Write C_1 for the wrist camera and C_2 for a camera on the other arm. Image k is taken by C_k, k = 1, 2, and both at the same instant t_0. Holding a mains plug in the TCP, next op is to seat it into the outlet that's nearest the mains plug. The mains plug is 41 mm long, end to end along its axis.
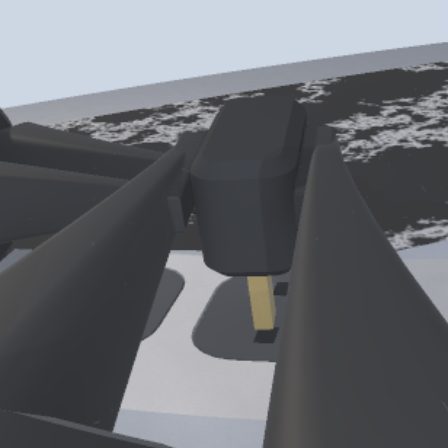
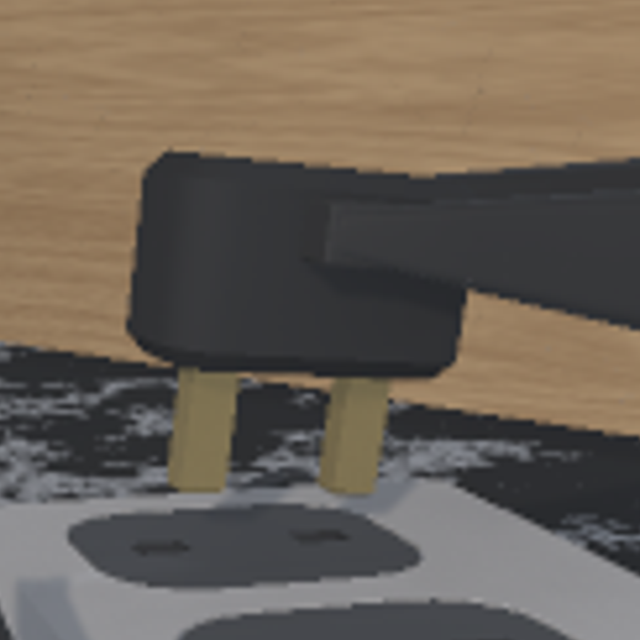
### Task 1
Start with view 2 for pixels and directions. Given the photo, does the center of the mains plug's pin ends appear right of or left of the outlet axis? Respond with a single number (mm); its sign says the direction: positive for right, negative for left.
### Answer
3.6

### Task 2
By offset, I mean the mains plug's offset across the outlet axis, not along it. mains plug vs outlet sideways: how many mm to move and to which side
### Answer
3.6 mm, left

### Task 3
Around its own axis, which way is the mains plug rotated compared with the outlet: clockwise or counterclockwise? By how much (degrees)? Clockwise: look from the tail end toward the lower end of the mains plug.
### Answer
counterclockwise, 5.2°

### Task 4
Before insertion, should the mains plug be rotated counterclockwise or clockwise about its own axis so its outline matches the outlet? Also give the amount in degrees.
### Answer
clockwise, 5.2°

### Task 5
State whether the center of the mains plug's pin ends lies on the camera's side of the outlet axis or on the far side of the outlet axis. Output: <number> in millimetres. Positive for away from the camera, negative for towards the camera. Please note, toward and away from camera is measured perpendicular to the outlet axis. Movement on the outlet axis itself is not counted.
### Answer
1.6

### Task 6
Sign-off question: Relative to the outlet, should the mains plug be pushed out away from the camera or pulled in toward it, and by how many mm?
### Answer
In toward the camera, 1.6 mm

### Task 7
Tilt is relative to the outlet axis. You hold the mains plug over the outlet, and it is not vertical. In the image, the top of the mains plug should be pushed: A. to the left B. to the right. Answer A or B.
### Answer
A

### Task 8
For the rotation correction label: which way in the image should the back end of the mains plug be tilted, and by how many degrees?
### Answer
Left, 5.0°

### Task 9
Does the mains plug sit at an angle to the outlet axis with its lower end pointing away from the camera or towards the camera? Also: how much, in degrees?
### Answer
towards, 2.4°

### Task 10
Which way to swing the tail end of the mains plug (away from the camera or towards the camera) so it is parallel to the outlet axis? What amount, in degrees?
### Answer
towards, 2.4°
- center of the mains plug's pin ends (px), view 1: (270, 294)
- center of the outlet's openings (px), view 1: (275, 310)
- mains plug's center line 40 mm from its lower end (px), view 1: (252, 130)
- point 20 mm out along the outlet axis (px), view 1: (268, 233)
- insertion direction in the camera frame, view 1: [0.03, 0.96, 0.28]
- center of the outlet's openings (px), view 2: (241, 542)
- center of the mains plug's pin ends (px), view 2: (271, 490)
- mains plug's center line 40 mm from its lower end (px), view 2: (315, 175)
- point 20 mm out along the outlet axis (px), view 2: (247, 390)
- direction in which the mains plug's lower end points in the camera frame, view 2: [-0.10, 0.96, 0.26]
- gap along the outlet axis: 6.6 mm
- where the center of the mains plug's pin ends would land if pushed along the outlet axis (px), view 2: (269, 539)
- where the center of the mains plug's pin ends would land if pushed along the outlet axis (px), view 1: (272, 319)
